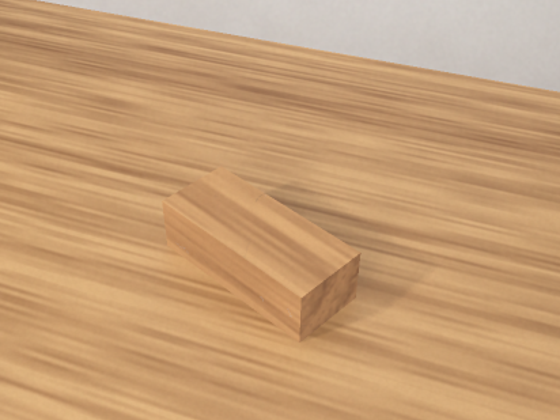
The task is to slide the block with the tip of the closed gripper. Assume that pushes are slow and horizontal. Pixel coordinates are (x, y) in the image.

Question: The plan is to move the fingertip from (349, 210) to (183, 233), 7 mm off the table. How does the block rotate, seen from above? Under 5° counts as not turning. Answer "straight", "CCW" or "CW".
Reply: CCW
